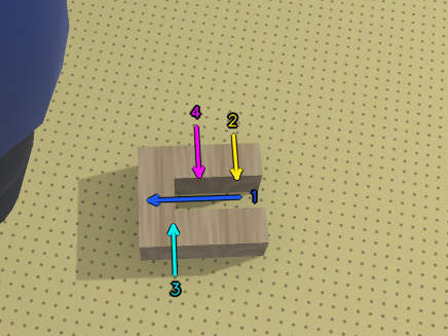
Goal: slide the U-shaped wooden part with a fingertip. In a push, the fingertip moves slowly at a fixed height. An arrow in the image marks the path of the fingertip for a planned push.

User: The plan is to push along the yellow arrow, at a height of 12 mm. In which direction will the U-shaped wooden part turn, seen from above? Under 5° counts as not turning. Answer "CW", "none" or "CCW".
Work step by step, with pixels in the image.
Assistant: The push goes from [233, 135] to [236, 178].
In the image, it goes mostly down.
The center of mass is at [195, 201].
The push's line passes right of the center of mass.
Pushing down, right of the center of mass, turns it clockwise.
Answer: CW
